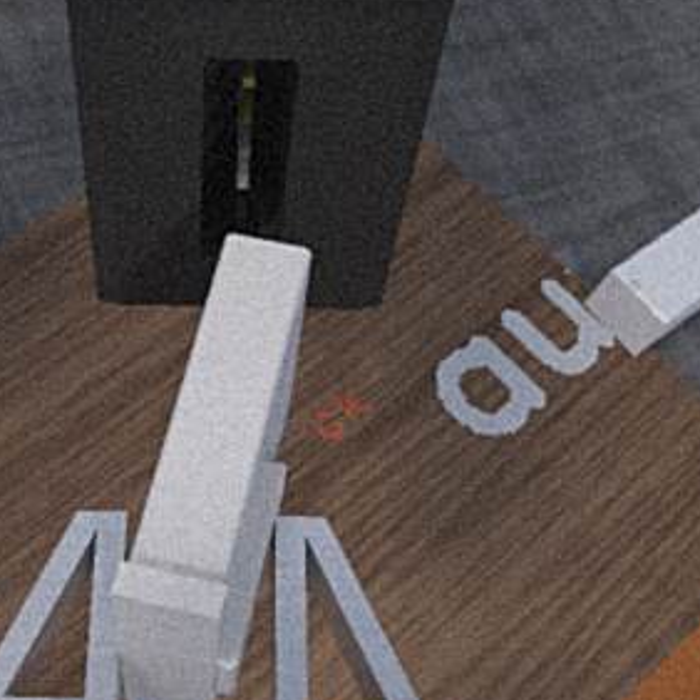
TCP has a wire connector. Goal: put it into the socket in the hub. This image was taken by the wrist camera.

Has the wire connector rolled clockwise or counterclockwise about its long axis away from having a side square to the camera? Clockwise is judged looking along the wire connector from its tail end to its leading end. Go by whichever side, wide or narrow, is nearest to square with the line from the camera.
Counterclockwise
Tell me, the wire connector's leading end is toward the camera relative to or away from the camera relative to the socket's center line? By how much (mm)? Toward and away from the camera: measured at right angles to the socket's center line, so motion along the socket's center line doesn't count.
Away, 6.8 mm
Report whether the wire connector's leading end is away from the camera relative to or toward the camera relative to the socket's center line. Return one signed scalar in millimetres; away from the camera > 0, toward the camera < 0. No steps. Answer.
6.8
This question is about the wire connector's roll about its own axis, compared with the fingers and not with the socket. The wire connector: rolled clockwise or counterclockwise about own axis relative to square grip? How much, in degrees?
Counterclockwise, 0.1°
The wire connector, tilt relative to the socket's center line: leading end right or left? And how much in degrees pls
Right, 12.5°
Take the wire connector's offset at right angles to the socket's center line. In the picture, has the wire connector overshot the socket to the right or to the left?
It has overshot to the right.
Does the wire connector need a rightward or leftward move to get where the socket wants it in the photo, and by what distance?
Leftward, 1.3 mm
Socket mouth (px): (244, 170)
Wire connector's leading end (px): (261, 324)
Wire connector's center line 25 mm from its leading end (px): (171, 653)
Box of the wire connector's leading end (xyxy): [219, 229, 313, 403]
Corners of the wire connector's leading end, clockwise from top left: (226, 229), (313, 246), (290, 403), (219, 388)
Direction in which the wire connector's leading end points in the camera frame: [0.25, -0.89, 0.39]
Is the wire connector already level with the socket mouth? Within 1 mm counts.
No
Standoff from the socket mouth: 7.5 mm
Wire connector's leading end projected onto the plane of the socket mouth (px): (261, 239)
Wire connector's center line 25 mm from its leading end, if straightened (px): (259, 663)
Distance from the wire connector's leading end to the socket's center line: 6.9 mm
